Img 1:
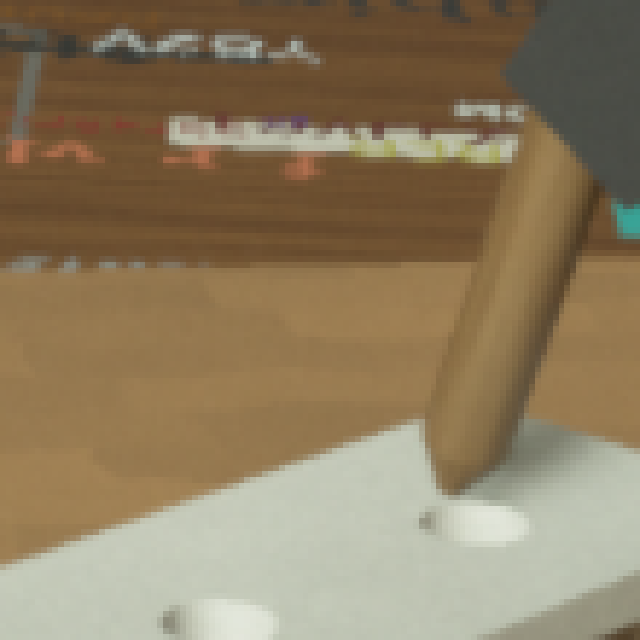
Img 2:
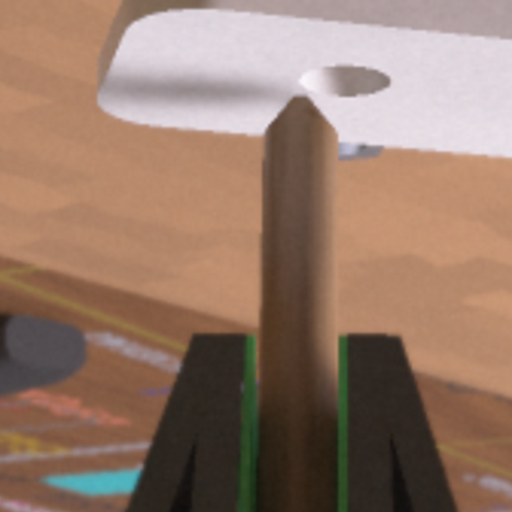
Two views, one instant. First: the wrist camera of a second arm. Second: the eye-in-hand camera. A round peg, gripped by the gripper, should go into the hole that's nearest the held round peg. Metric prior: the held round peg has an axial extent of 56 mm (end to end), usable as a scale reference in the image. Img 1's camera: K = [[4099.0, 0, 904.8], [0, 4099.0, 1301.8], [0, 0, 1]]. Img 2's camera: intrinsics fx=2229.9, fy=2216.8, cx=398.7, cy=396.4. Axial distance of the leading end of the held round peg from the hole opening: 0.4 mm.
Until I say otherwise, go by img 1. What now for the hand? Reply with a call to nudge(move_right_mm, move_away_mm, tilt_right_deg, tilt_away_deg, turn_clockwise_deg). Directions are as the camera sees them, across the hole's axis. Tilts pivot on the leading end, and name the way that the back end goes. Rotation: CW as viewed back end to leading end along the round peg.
nudge(1.8, -4.7, -15, 8, 0)

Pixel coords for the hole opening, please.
(475, 523)

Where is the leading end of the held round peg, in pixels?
(448, 489)

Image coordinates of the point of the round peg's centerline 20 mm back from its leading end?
(544, 213)

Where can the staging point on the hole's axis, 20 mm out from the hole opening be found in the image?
(485, 211)

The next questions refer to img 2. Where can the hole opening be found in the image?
(345, 81)

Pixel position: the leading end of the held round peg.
(301, 101)

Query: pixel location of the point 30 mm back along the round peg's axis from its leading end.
(297, 431)

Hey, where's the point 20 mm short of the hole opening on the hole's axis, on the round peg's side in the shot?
(344, 329)

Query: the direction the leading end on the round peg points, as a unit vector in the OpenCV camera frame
[-0.01, -0.87, 0.49]

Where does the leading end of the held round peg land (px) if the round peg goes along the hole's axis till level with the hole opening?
(301, 96)

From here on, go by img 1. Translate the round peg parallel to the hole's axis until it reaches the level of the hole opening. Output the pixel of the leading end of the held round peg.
(448, 495)

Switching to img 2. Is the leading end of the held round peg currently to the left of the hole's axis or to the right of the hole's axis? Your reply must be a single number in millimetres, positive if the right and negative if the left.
-3.5

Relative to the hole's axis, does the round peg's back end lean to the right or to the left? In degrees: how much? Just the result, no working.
0°
